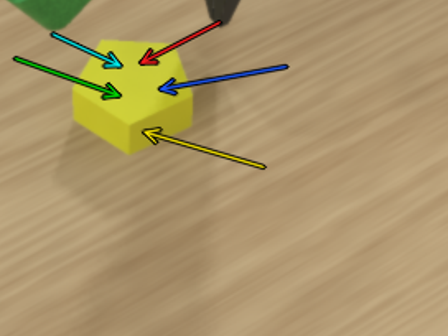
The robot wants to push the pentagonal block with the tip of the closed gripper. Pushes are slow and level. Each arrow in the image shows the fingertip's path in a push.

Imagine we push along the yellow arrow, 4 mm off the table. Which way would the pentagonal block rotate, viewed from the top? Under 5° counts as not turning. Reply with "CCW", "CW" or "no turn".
CW

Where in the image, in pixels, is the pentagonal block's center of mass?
[134, 93]

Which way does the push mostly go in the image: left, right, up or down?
left

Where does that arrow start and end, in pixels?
From [263, 167] to [145, 132]
